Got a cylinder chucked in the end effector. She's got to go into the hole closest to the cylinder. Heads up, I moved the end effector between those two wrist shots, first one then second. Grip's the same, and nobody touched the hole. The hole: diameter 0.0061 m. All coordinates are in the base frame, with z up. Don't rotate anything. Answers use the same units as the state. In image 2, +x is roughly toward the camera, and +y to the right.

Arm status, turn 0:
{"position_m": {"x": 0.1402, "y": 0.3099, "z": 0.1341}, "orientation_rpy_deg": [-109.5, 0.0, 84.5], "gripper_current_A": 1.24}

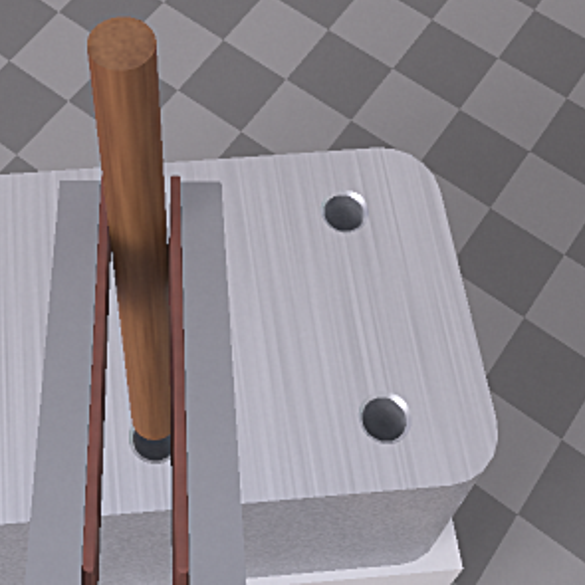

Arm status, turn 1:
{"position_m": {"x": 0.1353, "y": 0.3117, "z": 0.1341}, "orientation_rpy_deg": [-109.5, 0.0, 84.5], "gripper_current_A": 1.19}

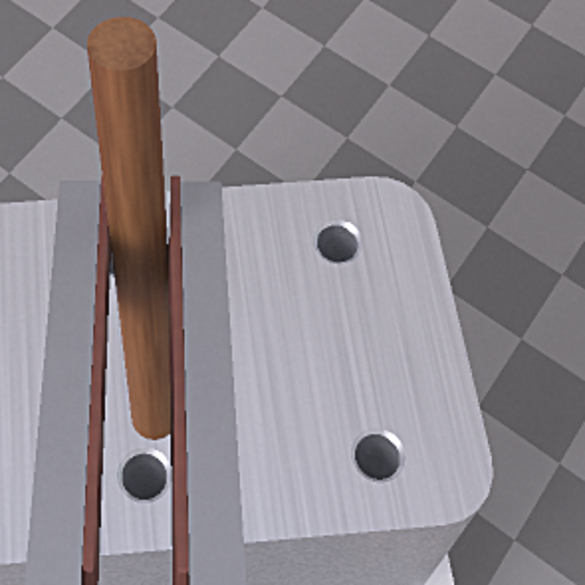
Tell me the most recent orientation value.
[-109.5, 0.0, 84.5]
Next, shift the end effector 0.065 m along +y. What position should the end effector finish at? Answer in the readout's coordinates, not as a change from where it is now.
{"x": 0.1353, "y": 0.3767, "z": 0.1341}
